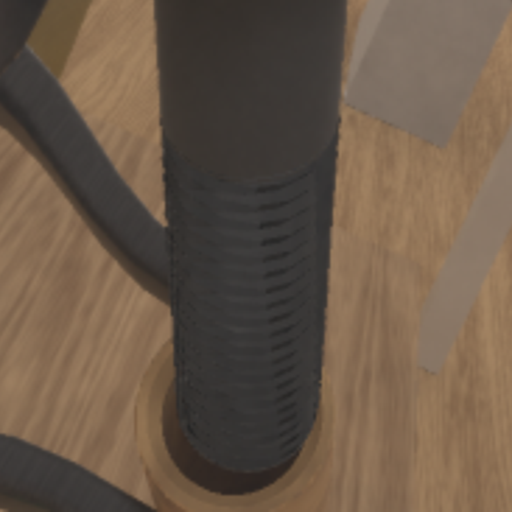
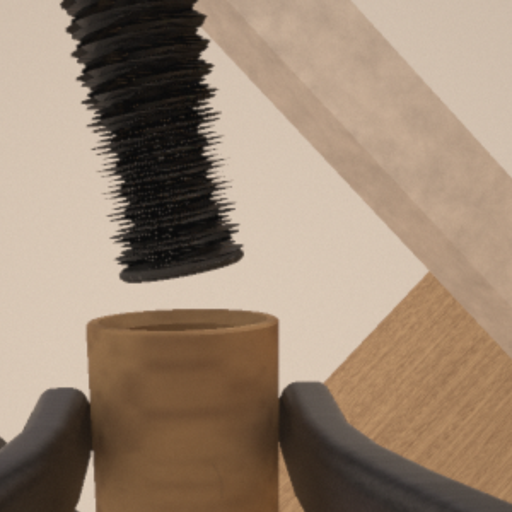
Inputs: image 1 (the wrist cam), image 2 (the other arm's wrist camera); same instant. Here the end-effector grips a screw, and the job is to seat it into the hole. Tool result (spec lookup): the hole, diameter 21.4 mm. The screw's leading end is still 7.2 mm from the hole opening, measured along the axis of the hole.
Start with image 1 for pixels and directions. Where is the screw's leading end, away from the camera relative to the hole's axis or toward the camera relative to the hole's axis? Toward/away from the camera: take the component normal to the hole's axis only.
toward
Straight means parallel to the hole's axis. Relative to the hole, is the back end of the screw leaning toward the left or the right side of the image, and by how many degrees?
Toward the right side, 3 degrees
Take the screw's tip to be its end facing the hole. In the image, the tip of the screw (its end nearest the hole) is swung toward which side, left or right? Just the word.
left
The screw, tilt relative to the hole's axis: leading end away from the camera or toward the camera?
toward
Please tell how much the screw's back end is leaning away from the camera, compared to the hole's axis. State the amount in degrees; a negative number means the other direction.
9
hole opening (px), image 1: [234, 411]
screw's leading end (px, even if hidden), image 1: [247, 404]
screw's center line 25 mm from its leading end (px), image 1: [248, 306]
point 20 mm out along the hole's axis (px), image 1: [229, 361]
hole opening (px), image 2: [182, 319]
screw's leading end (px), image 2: [182, 269]
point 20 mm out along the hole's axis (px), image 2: [178, 181]
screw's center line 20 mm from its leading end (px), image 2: [156, 132]
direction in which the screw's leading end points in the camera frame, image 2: [0.18, 0.94, 0.28]
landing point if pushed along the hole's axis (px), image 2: [183, 317]
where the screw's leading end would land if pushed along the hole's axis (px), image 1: [249, 421]
